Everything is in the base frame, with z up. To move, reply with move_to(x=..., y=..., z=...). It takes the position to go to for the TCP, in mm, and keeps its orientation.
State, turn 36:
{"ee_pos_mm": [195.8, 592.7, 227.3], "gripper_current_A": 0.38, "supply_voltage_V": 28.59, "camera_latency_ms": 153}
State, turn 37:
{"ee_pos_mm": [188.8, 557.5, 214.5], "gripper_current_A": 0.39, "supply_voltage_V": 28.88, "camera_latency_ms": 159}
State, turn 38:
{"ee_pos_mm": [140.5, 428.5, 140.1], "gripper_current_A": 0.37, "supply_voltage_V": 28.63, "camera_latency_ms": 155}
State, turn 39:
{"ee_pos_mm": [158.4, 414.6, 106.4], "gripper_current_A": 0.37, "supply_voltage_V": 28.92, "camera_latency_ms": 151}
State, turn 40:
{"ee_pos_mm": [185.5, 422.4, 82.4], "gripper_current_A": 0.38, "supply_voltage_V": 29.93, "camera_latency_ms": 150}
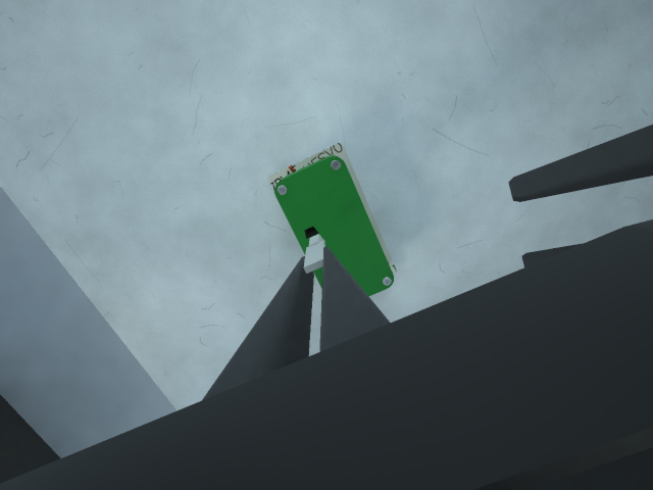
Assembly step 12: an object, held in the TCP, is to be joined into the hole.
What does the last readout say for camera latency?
150 ms
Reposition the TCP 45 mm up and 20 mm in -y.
move_to(x=185.5, y=402.4, z=127.4)
